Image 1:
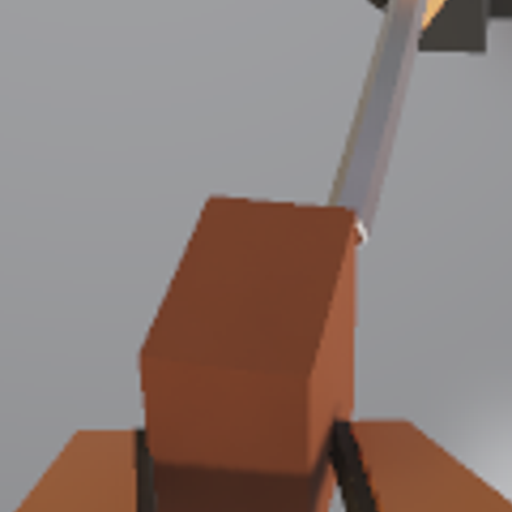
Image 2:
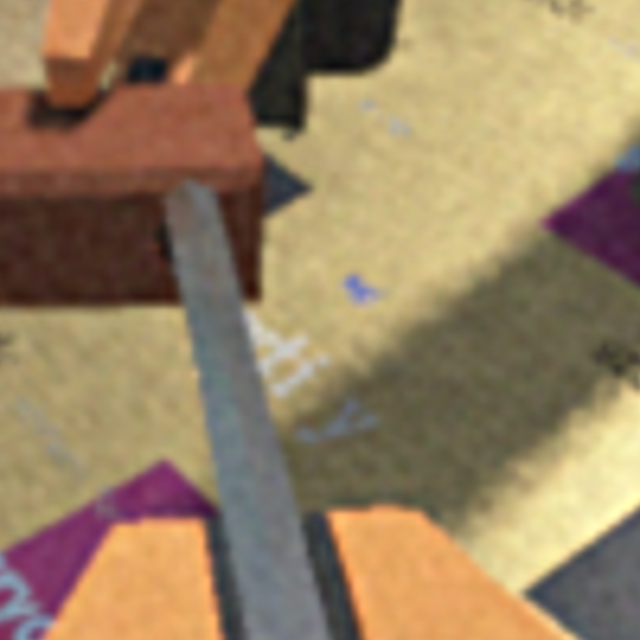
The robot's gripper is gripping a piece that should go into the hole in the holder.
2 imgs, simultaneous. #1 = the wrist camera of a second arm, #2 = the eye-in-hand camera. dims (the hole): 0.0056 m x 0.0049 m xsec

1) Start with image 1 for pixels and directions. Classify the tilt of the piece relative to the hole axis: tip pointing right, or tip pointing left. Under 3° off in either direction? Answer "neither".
neither

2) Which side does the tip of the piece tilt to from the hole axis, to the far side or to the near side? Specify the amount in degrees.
1° to the far side

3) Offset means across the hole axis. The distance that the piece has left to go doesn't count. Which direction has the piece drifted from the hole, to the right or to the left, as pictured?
It has drifted to the right.

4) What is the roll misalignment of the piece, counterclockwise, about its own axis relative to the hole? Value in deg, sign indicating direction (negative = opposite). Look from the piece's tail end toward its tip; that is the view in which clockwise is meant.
-21

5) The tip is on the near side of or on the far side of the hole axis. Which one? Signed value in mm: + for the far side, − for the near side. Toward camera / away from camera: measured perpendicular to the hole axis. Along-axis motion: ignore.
-1.3

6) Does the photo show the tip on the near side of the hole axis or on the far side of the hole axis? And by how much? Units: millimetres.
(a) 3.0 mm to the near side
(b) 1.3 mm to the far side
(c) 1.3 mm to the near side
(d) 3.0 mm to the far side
c
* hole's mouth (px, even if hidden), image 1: (294,250)
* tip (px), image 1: (343,236)
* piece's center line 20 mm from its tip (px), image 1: (376,118)
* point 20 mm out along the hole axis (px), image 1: (331,132)
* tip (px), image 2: (190,205)
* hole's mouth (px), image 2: (184,238)
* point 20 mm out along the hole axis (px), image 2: (201,341)
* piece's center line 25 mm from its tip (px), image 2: (218,330)
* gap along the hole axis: 2.4 mm
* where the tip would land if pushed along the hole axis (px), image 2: (188,194)
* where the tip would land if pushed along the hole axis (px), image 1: (338,251)
